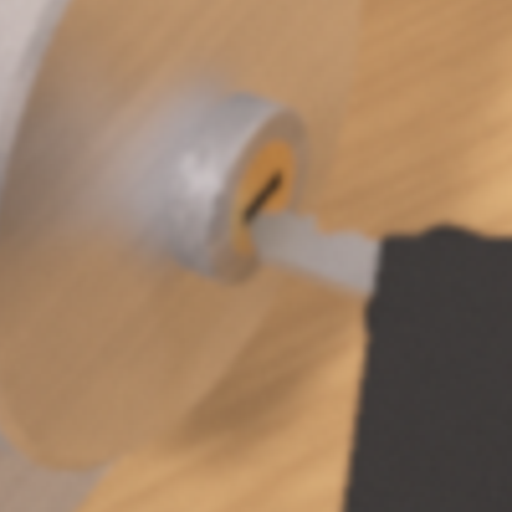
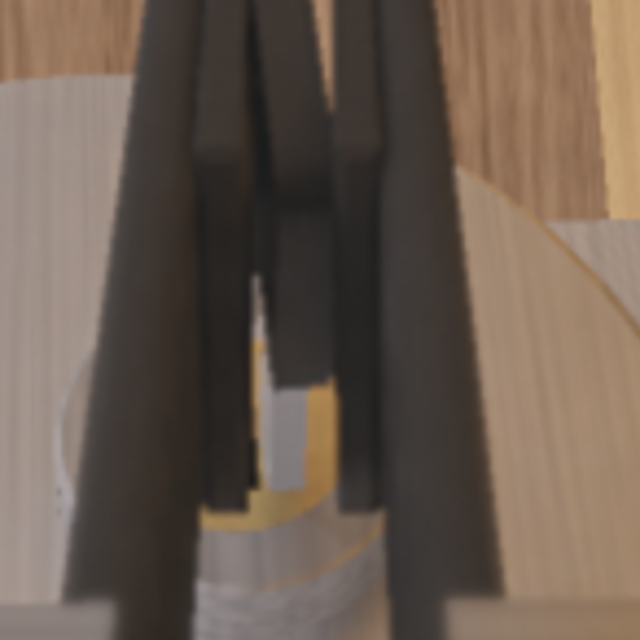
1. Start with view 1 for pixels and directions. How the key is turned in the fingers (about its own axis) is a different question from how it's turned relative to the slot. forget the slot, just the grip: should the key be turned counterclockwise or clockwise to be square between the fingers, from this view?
clockwise
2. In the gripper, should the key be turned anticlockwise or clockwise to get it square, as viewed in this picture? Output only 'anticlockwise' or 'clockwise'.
clockwise
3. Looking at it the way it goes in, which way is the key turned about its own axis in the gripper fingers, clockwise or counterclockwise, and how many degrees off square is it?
5° counterclockwise
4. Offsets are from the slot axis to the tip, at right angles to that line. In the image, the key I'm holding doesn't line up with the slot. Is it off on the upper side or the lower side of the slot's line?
lower
